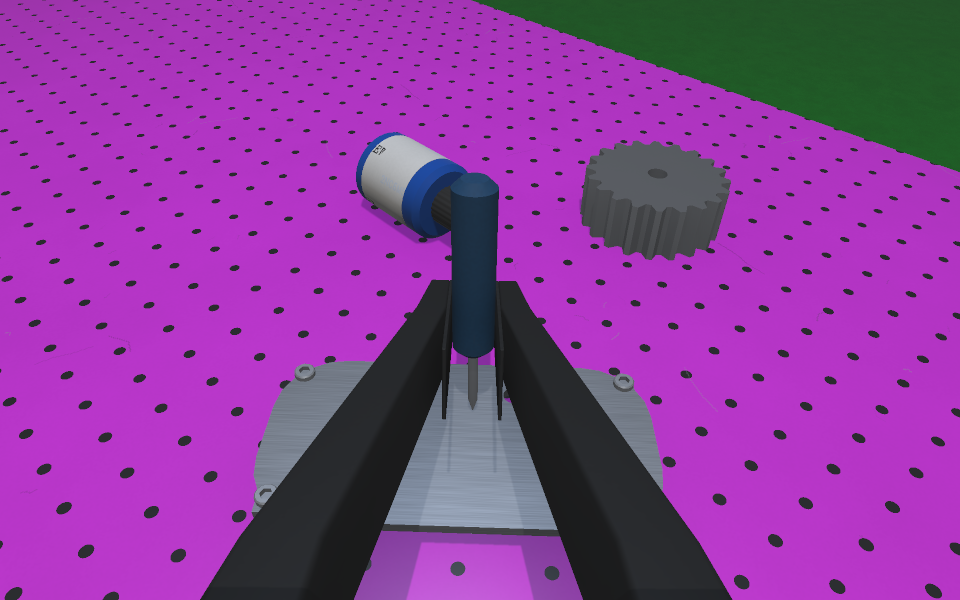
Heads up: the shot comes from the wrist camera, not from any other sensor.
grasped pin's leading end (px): (472,409)
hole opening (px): (513,395)
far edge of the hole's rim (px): (513,388)
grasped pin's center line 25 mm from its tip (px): (473,327)
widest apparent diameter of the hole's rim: 20 px
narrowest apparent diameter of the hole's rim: 15 px
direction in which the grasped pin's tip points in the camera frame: [-0.01, 0.84, 0.54]
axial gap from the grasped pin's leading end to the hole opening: 1.1 mm
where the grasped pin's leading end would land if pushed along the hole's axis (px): (472,412)
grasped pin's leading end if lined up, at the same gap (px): (513,392)

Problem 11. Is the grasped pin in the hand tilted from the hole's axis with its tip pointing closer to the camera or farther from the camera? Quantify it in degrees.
7.6° closer

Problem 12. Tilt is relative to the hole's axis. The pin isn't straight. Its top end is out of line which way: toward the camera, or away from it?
away

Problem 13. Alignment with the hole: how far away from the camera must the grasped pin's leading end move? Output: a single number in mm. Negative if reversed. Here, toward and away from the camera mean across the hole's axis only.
6.3

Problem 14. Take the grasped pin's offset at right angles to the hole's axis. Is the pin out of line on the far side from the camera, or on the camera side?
On the camera side, 6.3 mm.
